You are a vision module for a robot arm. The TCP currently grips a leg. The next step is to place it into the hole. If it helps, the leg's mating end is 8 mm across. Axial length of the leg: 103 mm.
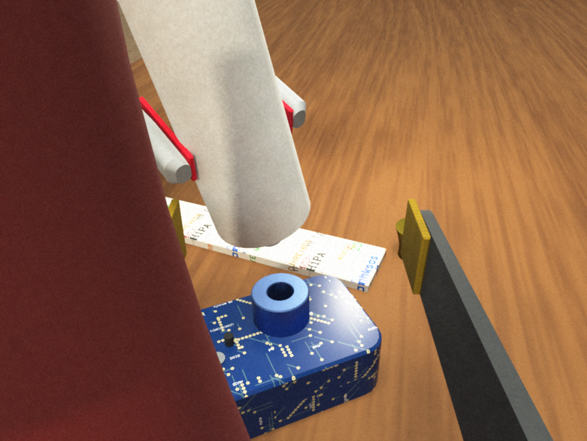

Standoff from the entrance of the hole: 22.7 mm
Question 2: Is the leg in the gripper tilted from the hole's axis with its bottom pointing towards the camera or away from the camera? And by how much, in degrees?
8° away
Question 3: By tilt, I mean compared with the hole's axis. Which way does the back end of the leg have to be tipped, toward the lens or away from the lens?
Away from the lens
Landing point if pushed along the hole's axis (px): [274, 293]
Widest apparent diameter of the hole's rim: 27 px
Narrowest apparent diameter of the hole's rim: 18 px
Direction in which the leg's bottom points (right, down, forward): [0.22, 0.72, 0.65]
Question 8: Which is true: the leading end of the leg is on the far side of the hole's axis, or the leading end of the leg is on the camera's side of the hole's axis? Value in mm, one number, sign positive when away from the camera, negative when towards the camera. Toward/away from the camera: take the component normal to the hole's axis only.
-1.3
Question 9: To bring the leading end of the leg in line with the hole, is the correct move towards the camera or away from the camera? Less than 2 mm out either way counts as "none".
none
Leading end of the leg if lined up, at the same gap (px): [277, 235]
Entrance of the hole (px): [280, 291]
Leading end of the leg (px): [271, 238]
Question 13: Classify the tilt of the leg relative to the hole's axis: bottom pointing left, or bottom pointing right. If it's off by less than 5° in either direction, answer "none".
Right
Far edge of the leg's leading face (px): [270, 230]
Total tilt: 14°
